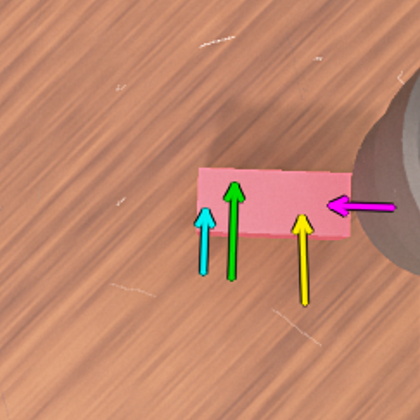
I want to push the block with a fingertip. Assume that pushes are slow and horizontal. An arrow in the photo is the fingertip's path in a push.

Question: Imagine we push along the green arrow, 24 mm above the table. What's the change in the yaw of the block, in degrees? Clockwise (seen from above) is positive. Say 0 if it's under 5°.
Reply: 38
